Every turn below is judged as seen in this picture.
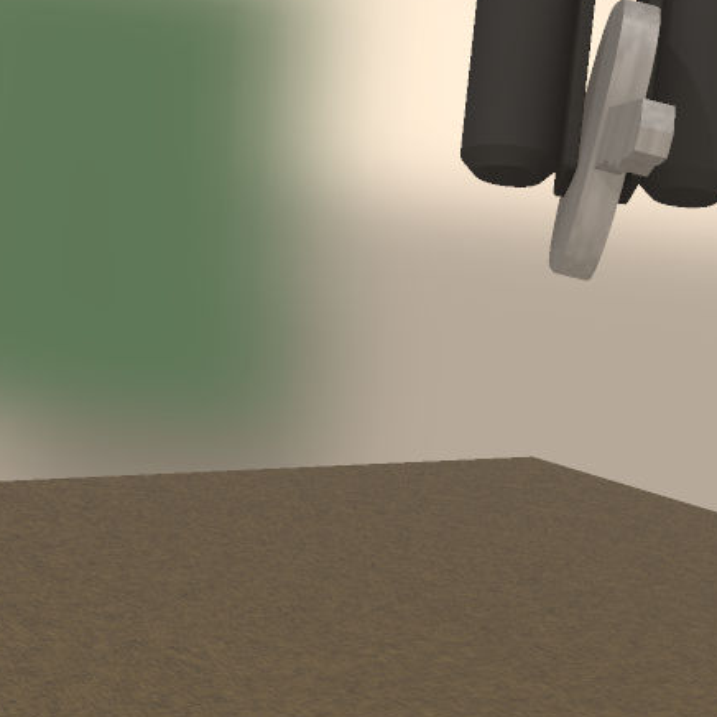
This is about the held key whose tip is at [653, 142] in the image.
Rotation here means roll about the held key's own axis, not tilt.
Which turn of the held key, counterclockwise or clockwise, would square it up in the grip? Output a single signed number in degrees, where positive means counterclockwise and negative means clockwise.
6.9
